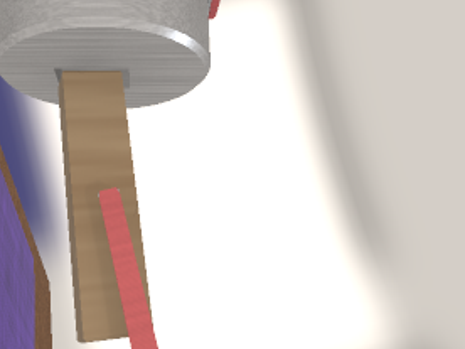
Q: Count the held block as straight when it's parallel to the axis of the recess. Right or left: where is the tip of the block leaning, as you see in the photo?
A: left
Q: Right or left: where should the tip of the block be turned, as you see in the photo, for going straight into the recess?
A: right
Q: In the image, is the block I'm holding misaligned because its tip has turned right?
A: No
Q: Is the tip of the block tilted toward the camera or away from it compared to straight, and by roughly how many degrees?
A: Away from the camera, 2.7°
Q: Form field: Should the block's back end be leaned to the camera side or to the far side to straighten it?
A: The back end should be leaned 2.7° to the far side.
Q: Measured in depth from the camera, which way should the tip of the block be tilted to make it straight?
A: Toward the camera
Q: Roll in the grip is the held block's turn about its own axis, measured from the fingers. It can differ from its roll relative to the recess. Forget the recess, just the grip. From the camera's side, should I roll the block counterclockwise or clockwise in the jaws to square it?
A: counterclockwise
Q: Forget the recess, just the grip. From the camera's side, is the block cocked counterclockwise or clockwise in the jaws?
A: clockwise
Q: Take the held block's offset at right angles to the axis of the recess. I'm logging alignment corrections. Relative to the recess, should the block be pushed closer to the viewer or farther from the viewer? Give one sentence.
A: It should be pushed farther from the viewer.
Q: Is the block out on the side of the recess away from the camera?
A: No
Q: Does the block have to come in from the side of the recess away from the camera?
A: No
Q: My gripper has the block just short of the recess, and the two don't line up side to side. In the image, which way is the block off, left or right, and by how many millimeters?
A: Left, 1.2 mm
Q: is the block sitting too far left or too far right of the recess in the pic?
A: too far left
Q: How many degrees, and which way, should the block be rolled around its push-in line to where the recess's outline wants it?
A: 13.5° counterclockwise.
